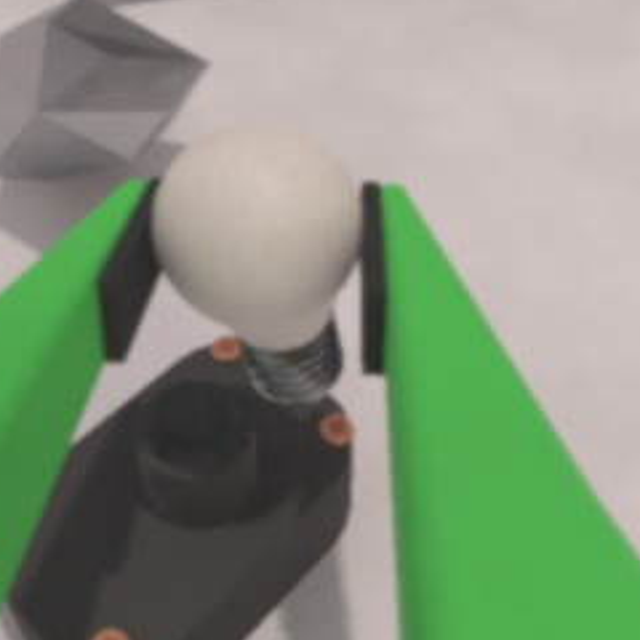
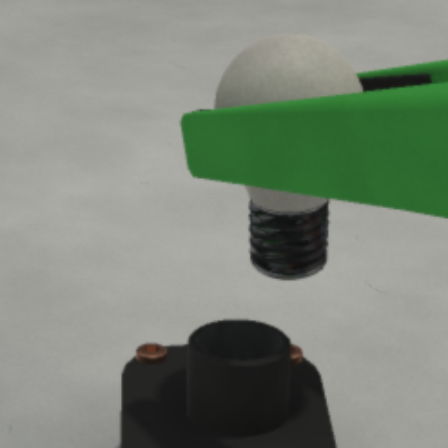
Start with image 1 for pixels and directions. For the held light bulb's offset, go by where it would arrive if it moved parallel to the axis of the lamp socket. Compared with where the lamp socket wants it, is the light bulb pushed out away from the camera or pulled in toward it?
Pushed out
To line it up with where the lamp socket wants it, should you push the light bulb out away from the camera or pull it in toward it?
Pull in
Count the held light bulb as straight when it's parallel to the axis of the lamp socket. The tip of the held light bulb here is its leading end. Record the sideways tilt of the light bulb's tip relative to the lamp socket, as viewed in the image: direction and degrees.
Right, 9°
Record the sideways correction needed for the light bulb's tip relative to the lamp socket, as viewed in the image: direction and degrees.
Left, 9°
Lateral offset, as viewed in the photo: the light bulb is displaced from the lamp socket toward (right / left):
Right
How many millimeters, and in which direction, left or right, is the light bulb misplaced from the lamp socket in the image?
15.8 mm, right
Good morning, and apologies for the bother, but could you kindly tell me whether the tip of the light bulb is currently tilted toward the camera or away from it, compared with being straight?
Away
